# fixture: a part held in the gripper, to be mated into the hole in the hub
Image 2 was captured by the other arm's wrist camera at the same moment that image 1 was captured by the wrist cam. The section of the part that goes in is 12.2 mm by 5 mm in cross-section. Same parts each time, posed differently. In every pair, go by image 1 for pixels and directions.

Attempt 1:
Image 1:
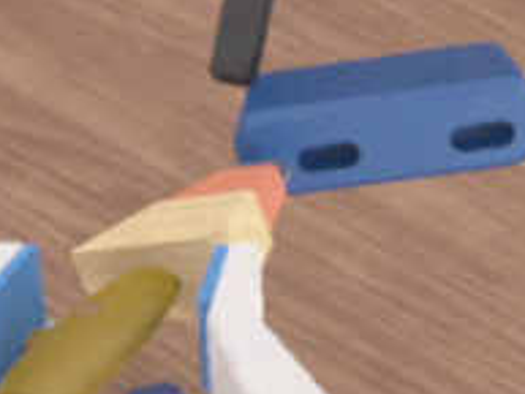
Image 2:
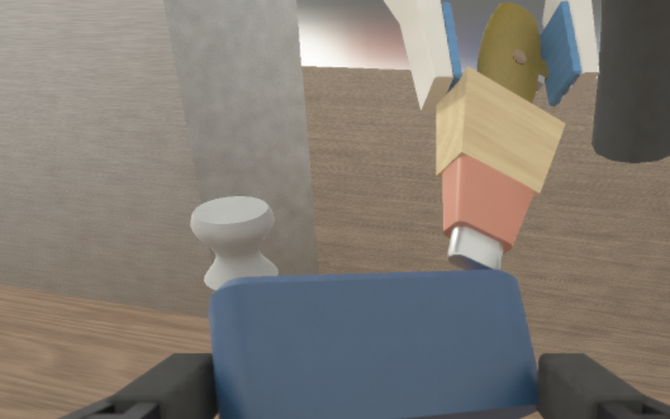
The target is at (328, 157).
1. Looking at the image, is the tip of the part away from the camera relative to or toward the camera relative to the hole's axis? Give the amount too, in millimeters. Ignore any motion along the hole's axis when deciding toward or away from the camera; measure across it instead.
away, 2.5 mm
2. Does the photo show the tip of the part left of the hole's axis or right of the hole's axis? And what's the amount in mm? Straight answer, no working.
left, 12.1 mm
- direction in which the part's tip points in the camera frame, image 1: [0.36, -0.44, 0.83]

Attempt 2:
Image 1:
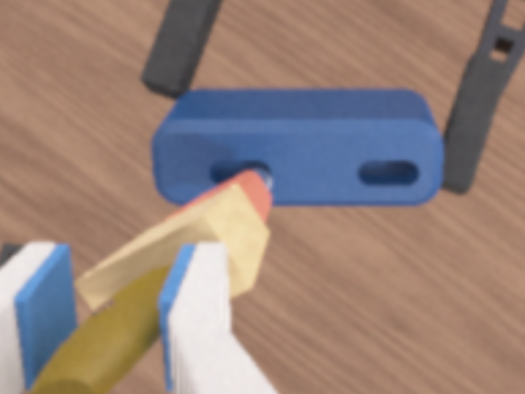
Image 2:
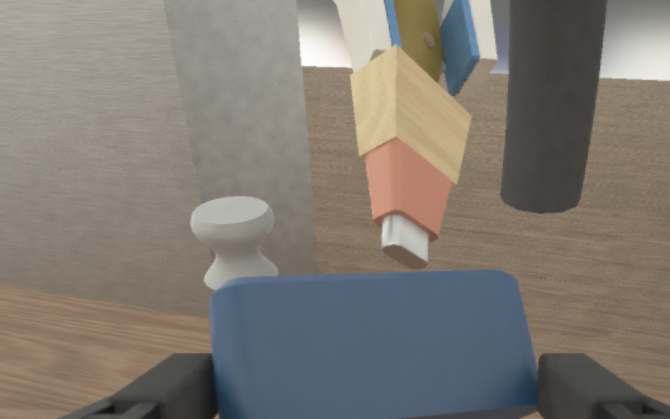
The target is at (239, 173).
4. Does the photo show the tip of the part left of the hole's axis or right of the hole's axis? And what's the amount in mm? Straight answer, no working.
right, 1.9 mm
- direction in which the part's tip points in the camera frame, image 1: [0.23, -0.37, 0.90]
